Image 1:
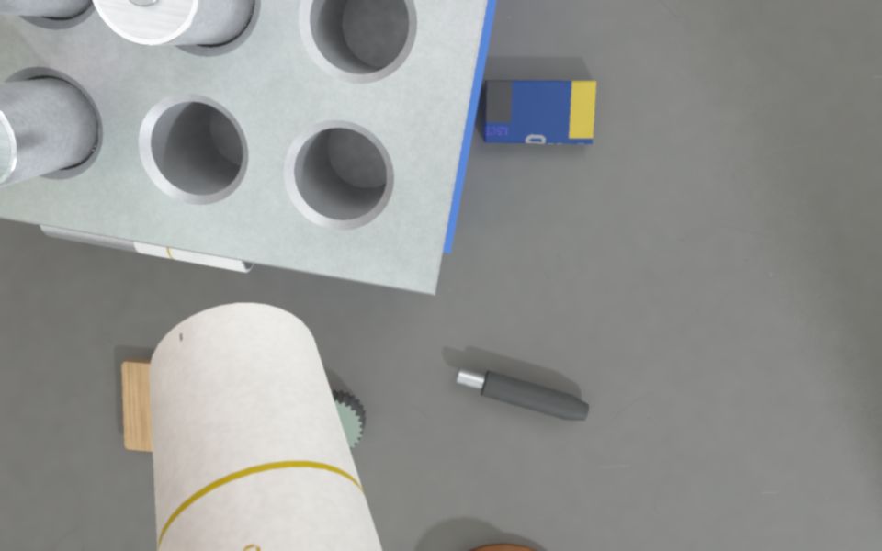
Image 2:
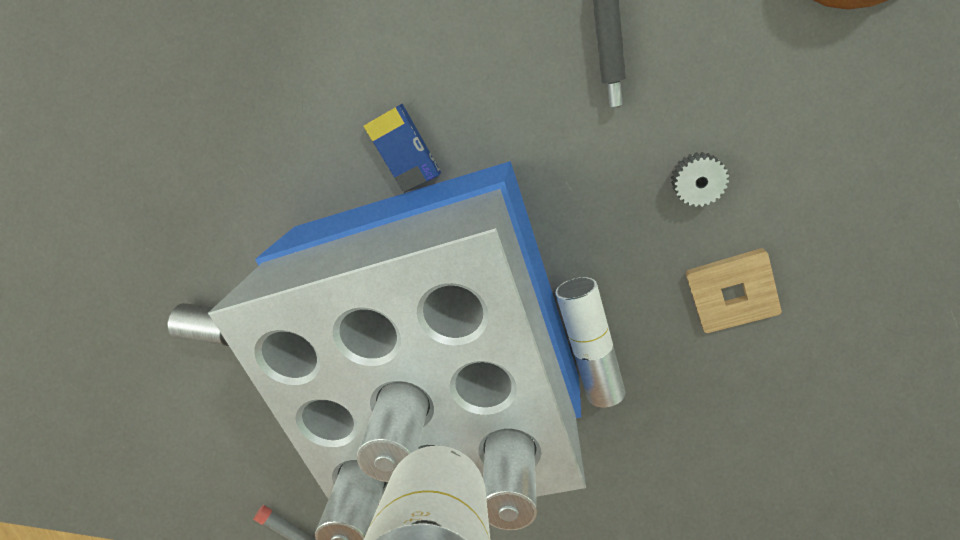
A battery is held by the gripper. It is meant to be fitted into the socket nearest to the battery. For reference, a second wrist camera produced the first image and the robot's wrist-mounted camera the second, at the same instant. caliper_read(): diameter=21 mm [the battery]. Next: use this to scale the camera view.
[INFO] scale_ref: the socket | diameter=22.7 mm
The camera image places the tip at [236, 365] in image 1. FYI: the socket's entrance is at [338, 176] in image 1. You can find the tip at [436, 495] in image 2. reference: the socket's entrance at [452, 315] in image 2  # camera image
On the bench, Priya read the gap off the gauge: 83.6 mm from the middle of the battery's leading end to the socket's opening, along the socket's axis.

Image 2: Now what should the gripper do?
Swing the battery's back end 29.9° to the far side, pivoting on its tip. Shift the battery 5 mm left and 7 mm to the far side. Then push it straight in.
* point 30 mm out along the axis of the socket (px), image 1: [309, 205]
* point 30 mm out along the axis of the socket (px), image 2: [441, 364]
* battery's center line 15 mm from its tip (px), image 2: [431, 527]
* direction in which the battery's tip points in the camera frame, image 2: [-0.02, 0.06, 1.00]
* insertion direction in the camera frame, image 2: [0.08, -0.43, 0.90]
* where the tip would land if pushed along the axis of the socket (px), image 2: [470, 301]
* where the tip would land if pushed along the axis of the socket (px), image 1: [350, 212]
